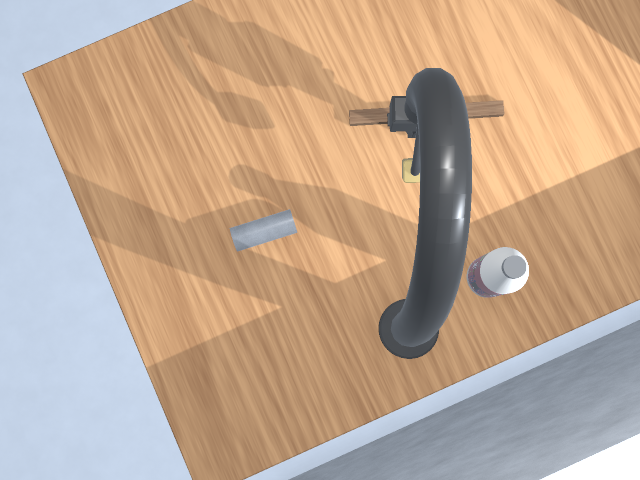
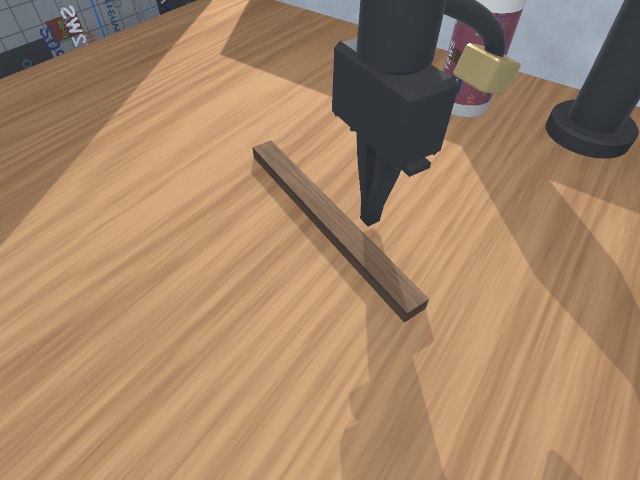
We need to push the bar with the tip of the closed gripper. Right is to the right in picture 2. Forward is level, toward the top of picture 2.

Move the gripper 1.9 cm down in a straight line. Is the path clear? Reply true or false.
false
